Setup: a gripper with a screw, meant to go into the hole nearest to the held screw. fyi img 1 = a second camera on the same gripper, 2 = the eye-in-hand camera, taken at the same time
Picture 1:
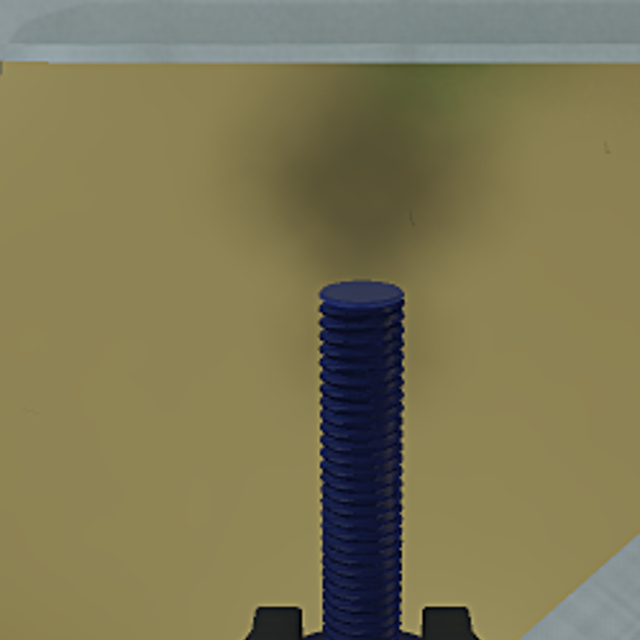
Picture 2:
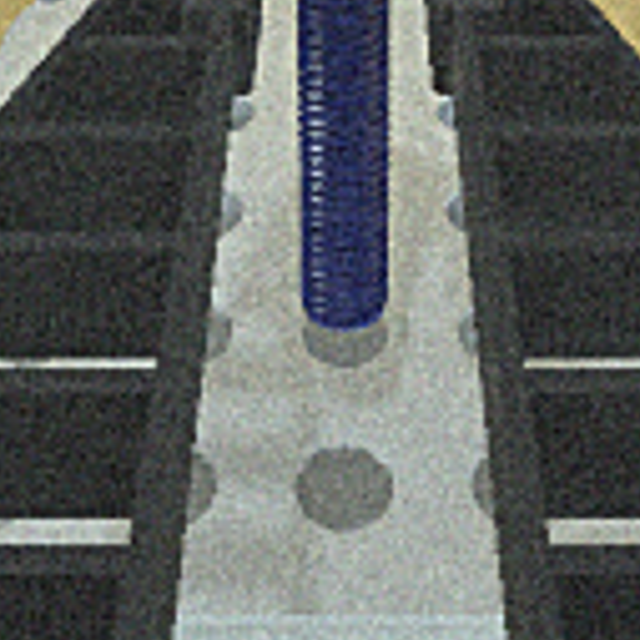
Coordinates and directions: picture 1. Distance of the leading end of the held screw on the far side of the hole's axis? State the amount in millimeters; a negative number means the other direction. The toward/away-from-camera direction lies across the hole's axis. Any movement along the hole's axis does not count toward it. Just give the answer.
-0.1
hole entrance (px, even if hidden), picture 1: [361, 51]
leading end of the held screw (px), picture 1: [361, 290]
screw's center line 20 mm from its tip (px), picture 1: [361, 454]
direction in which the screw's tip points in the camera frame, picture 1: [0.00, -0.94, -0.35]
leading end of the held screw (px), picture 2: [344, 299]
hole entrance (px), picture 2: [344, 481]
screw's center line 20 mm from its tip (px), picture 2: [344, 147]
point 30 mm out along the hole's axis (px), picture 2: [344, 268]
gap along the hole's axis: 25.8 mm
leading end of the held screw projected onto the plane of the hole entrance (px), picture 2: [344, 481]
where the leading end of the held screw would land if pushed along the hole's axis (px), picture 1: [361, 51]
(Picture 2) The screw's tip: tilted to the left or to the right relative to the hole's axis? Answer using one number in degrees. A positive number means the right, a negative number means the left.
0
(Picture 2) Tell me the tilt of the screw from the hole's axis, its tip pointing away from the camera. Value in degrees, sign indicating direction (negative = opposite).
0
